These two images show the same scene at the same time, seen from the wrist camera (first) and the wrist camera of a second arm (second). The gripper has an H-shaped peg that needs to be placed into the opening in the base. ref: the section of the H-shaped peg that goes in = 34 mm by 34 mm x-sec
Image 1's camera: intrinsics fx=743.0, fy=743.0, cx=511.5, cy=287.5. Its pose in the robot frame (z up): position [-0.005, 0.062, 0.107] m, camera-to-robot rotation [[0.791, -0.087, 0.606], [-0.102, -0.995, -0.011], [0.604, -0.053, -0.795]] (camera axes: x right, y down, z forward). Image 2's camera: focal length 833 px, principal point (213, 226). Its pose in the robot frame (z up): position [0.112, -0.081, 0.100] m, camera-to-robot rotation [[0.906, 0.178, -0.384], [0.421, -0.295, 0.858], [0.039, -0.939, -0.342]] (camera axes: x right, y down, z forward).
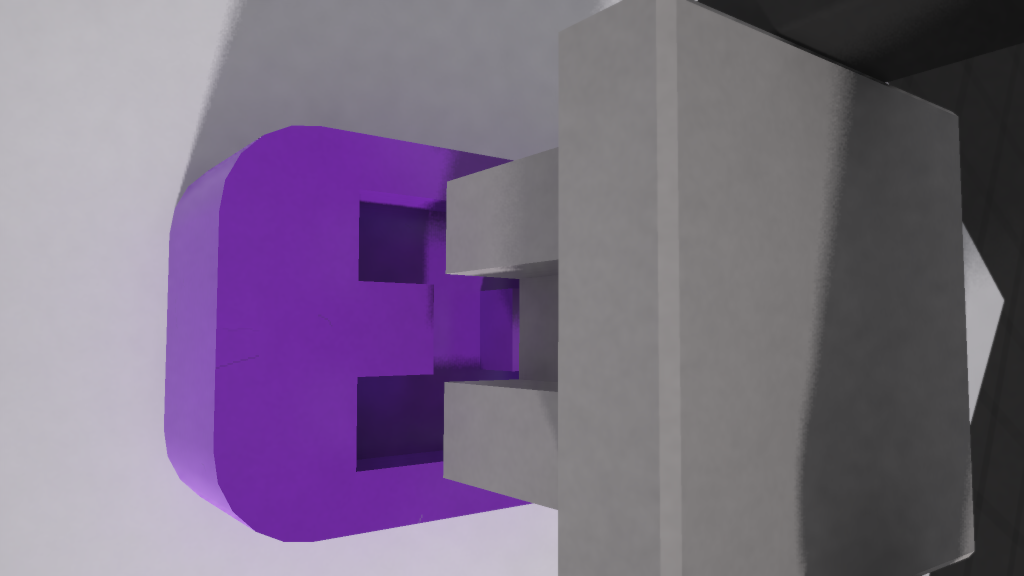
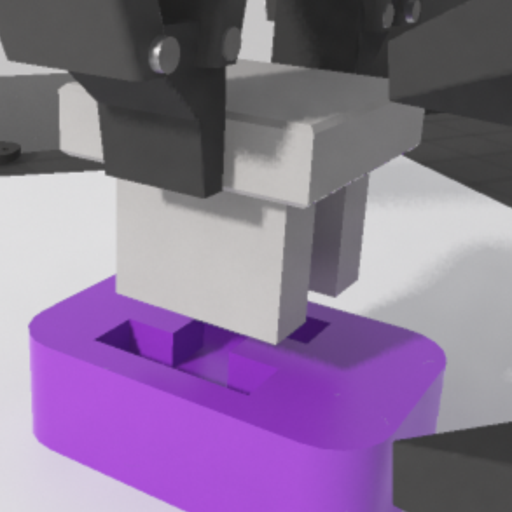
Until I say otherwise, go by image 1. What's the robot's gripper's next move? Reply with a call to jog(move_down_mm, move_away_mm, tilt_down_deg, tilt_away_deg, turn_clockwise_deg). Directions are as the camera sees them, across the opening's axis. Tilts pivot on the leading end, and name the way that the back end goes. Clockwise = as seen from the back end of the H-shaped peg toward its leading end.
jog(-0.2, -5.1, 0, 0, -1)
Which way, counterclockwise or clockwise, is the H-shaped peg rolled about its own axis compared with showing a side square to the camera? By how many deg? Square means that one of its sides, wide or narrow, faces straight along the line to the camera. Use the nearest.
clockwise, 1°
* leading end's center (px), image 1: (557, 329)
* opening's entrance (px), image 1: (474, 329)
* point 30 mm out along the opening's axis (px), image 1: (636, 326)
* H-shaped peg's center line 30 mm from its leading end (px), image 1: (760, 327)
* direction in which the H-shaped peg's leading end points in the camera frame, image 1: [-0.60, 0.05, 0.80]
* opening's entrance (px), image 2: (216, 331)
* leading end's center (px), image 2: (241, 286)
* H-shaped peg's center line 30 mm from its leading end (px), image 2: (249, 134)
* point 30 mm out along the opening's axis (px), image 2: (222, 188)
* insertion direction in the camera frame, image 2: [-0.04, 0.94, 0.34]
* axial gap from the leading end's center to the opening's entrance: 11.4 mm
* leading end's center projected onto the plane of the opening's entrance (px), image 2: (238, 338)
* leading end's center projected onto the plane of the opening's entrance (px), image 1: (504, 330)
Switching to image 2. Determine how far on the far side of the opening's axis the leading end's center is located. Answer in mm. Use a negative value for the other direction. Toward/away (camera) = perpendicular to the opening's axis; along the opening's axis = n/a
-2.6
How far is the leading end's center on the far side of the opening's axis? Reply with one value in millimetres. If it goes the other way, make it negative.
-2.6
